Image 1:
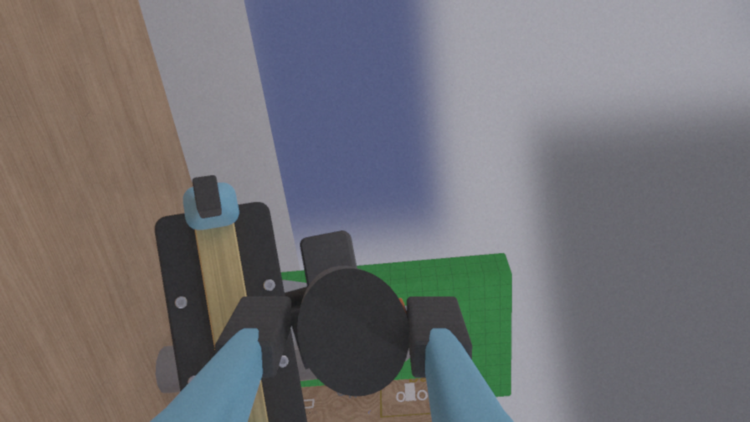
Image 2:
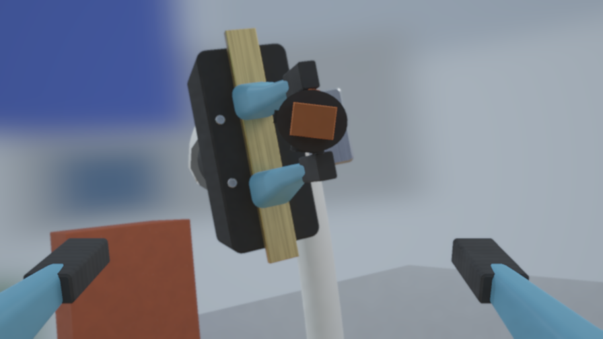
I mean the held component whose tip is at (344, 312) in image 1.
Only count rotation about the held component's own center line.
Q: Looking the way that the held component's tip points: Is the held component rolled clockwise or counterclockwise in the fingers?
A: counterclockwise
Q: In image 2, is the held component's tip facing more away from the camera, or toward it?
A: toward
